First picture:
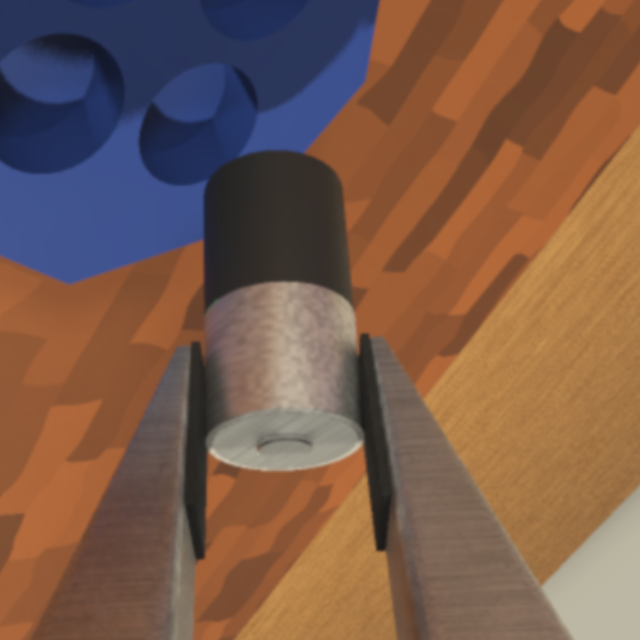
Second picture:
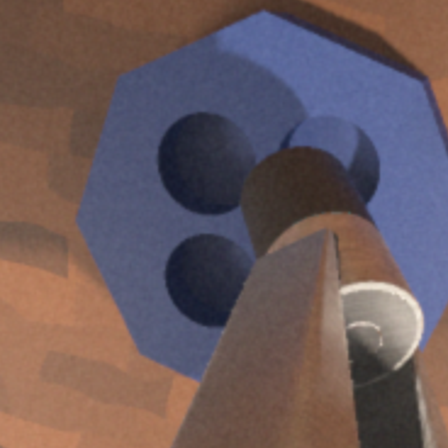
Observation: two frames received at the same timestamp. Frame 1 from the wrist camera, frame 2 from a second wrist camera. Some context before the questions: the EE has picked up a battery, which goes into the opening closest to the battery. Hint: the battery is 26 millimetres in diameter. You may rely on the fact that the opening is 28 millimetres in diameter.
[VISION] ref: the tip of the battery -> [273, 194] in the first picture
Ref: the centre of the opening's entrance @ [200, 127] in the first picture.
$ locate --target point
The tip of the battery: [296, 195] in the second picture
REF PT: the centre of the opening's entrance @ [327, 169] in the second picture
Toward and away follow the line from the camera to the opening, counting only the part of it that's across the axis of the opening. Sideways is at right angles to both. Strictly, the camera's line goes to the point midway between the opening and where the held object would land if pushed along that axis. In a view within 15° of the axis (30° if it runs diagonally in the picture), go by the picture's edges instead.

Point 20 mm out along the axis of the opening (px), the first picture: [251, 180]
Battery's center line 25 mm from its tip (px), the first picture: [278, 309]
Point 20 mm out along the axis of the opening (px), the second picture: [311, 184]
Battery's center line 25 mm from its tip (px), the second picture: [322, 259]
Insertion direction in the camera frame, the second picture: [0.18, -0.31, 0.93]
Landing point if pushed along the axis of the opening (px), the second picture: [320, 173]
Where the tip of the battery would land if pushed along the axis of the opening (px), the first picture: [199, 118]
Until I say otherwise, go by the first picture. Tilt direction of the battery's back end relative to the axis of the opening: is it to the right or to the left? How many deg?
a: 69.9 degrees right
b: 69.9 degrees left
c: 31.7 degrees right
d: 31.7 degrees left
d
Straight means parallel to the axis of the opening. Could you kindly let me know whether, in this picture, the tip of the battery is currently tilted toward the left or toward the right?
The tip is tilted toward the right.
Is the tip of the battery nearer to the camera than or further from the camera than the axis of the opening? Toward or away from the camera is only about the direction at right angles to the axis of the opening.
Nearer
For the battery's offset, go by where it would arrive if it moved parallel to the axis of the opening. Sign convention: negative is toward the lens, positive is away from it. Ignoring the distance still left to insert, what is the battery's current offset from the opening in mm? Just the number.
-2
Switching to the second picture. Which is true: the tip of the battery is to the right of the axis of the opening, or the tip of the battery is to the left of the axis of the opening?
Left
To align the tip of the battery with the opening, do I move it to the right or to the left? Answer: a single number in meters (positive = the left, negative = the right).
-0.002
